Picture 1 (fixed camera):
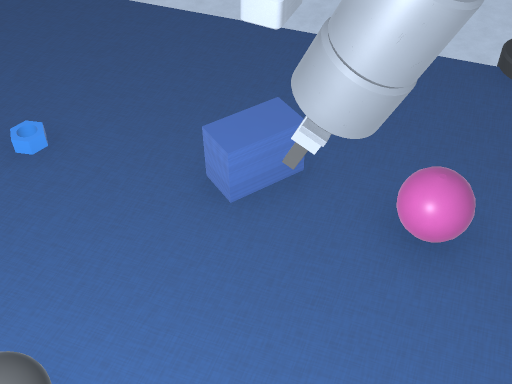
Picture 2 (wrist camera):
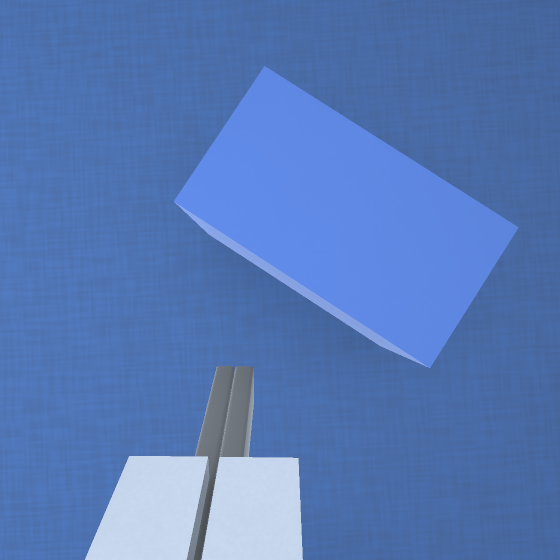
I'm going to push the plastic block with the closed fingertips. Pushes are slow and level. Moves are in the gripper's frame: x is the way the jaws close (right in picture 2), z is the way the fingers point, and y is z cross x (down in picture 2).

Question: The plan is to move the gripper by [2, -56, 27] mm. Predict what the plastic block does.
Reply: It slides, and turns clockwise by about 30° (seen from above).

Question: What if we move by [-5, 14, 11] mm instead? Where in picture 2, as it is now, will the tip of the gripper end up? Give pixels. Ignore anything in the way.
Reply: [223, 399]

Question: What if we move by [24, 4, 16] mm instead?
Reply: [316, 365]

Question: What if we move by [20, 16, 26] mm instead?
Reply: [301, 377]

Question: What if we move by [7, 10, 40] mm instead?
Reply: [265, 342]

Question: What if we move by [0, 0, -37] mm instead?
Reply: [218, 491]
